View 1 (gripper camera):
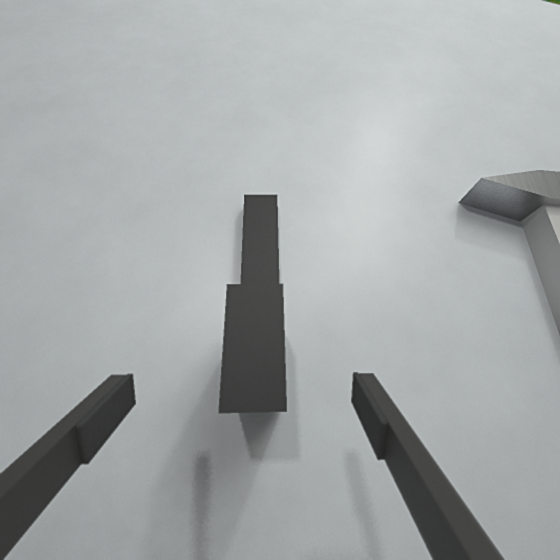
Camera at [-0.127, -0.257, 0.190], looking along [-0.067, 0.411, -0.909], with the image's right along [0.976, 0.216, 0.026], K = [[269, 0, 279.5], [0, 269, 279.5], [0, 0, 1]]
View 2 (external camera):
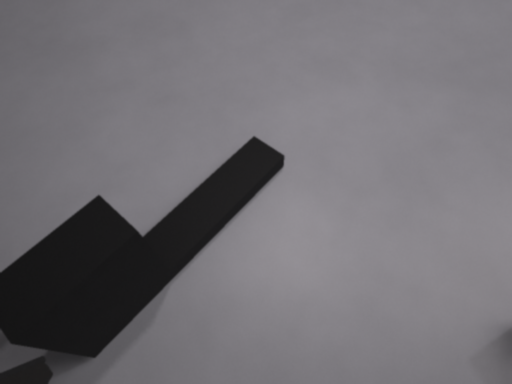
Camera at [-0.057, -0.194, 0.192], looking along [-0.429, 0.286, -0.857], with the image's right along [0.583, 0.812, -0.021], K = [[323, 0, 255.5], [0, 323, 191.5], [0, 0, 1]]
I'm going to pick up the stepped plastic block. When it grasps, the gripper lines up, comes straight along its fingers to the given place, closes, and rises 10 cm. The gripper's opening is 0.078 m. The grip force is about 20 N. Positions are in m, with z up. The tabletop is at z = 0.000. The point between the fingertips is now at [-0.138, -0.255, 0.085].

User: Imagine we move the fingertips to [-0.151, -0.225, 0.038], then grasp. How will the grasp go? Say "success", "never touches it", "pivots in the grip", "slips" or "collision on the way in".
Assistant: success
